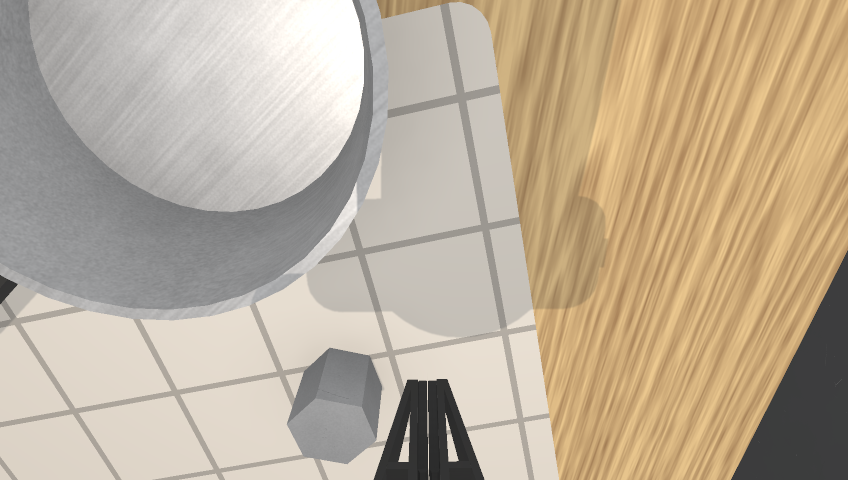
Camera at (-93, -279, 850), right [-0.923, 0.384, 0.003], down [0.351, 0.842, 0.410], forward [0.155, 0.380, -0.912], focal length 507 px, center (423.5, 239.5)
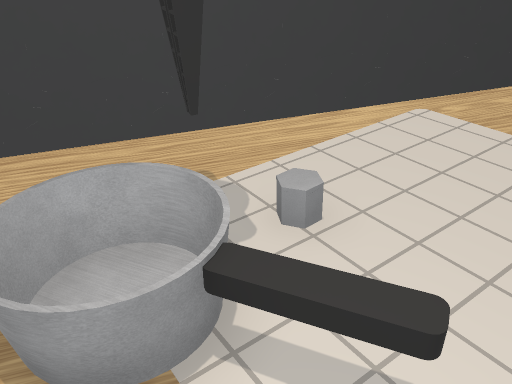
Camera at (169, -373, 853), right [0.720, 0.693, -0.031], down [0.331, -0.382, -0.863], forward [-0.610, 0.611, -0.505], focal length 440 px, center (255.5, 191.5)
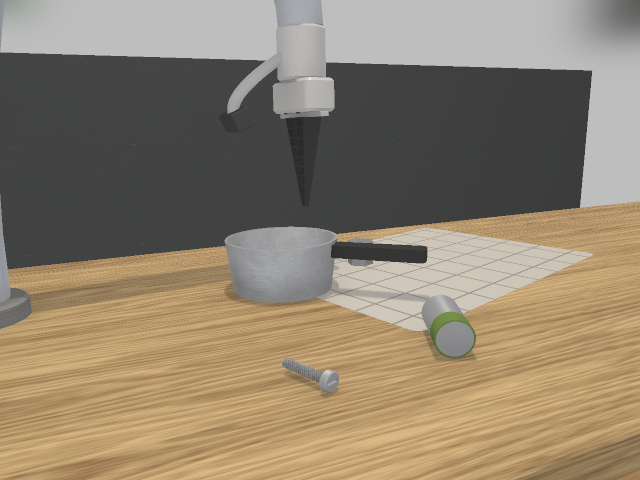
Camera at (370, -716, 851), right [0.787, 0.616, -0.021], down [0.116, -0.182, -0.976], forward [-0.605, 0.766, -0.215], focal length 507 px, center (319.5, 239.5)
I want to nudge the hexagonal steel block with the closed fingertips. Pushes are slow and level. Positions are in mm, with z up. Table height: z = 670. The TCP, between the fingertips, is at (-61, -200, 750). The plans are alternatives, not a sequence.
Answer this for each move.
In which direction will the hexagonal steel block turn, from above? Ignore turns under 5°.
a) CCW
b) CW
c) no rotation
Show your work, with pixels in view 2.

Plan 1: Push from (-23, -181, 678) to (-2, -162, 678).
Center of mass: (299, 197)
Path: (256, 211) to (294, 210)
Looking along the push, its line passes 5 mm right of the center of mass.
Pushing on the right turns it counterclockwise.
Answer: a

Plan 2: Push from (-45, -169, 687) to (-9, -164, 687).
Center of mass: (299, 197)
Path: (246, 184) to (286, 197)
Looking along the push, its line passes 7 mm right of the center of mass.
Pushing on the right turns it counterclockwise.
Answer: a

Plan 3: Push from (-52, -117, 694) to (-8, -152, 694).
Center of mass: (299, 197)
Path: (283, 151) to (297, 184)
The line of the push goes through the center of mass.
That leaves almost no lever to turn it.
Answer: c

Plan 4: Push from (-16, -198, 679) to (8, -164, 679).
Center of mass: (299, 197)
Path: (245, 223) to (304, 215)
Looking along the push, its line passes 14 mm right of the center of mass.
Pushing on the right turns it counterclockwise.
Answer: a

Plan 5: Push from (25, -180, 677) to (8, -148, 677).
Center of mass: (299, 197)
Path: (309, 236) to (317, 208)
Looking along the push, its line passes 14 mm right of the center of mass.
Pushing on the right turns it counterclockwise.
Answer: a
